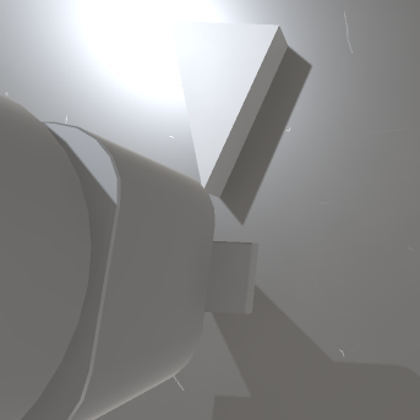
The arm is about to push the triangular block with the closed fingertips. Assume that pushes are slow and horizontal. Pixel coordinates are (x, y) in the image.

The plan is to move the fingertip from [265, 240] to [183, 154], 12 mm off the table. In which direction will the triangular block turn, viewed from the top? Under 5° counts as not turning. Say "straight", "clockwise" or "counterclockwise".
clockwise
